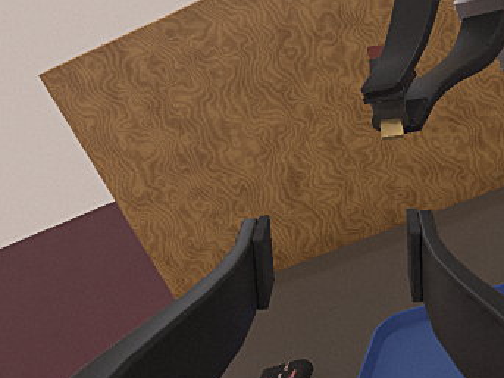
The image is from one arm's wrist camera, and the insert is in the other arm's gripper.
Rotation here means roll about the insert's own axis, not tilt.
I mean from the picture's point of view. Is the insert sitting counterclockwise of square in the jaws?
no
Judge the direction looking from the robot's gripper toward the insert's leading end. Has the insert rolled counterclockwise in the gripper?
yes
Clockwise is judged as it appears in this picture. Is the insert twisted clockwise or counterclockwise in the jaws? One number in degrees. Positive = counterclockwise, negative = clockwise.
-17
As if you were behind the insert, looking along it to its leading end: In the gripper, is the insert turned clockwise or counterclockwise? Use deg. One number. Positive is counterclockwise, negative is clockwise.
+17
